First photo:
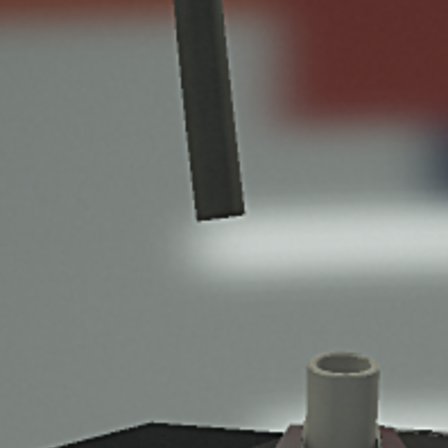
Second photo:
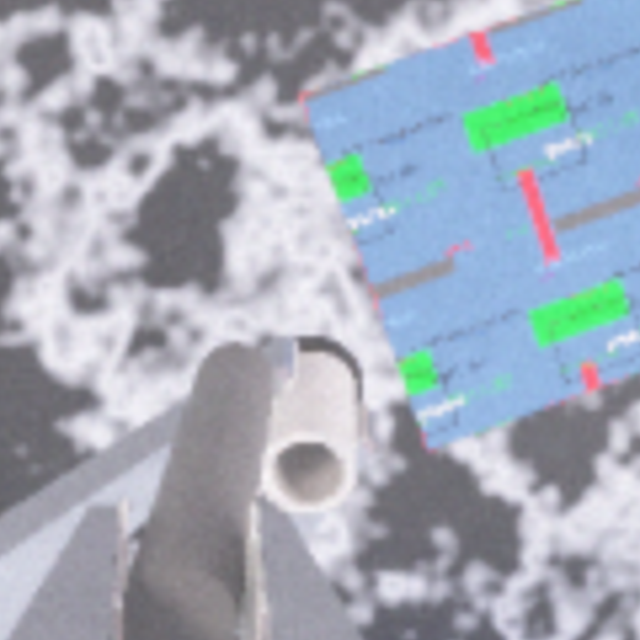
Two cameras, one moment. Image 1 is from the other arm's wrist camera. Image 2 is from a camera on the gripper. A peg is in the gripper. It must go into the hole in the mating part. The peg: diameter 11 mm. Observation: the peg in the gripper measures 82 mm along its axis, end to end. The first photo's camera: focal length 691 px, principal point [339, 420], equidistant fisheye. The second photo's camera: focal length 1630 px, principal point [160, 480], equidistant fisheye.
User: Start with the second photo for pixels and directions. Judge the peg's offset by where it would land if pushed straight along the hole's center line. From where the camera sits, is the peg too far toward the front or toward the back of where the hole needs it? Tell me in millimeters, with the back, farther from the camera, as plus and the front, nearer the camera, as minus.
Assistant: -30.0 mm
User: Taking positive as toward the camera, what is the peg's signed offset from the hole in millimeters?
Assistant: +30.0 mm
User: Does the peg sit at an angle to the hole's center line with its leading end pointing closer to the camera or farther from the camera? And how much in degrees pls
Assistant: 12 deg farther
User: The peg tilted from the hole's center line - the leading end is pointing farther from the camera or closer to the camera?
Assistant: farther
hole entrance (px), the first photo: [343, 363]
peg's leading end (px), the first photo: [221, 217]
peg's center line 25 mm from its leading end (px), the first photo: [208, 108]
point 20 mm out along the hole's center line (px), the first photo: [346, 268]
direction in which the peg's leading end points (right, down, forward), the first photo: [0.11, 0.96, 0.27]
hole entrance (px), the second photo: [307, 474]
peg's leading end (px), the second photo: [235, 380]
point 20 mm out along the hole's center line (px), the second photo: [304, 541]
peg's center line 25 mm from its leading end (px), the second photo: [222, 434]
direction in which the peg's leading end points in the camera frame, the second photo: [0.11, -0.32, 0.94]
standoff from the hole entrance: 27.8 mm
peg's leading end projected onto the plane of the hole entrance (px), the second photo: [246, 297]
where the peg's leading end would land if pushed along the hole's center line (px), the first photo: [223, 336]
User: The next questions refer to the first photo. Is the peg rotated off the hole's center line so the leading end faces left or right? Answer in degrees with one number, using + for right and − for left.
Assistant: 7
